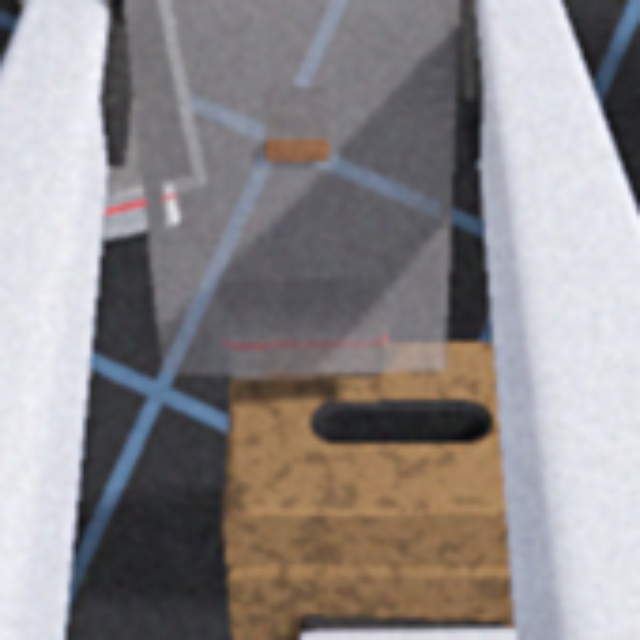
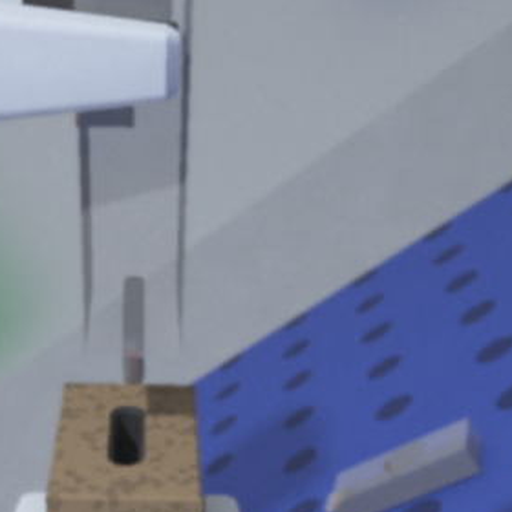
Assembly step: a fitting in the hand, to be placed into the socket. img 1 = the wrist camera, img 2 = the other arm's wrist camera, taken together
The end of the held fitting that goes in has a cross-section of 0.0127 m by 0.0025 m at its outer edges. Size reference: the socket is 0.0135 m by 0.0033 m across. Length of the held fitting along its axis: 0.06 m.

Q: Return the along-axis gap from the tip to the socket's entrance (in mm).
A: 5.9
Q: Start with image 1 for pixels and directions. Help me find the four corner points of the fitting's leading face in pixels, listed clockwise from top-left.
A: x=230, y=356, x=381, y=354, x=382, y=378, x=229, y=380
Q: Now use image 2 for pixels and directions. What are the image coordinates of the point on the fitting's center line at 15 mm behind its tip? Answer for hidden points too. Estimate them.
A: x=134, y=243
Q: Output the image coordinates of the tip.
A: x=133, y=362
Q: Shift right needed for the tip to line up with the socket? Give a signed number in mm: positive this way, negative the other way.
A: -0.9
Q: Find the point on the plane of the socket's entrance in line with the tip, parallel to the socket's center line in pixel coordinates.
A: x=133, y=405
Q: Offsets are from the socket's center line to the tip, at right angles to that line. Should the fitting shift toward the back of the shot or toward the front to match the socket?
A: Toward the front
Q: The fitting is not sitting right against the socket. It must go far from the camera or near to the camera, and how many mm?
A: Near to the camera, by 7.5 mm.
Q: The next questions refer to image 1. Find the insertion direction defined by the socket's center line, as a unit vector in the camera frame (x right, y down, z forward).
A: [0.00, 0.74, 0.67]
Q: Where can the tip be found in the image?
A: x=305, y=367
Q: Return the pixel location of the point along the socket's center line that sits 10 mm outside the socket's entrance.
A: x=403, y=338
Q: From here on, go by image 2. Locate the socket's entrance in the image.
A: x=126, y=434
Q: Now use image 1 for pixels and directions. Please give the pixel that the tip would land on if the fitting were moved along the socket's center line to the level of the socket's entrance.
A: x=307, y=415
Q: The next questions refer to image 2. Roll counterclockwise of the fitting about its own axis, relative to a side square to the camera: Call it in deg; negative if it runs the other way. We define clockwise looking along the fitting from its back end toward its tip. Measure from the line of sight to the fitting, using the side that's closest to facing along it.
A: -0.4
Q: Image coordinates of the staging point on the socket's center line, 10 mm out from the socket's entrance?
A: x=126, y=359
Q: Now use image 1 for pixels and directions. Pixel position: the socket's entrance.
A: x=401, y=421
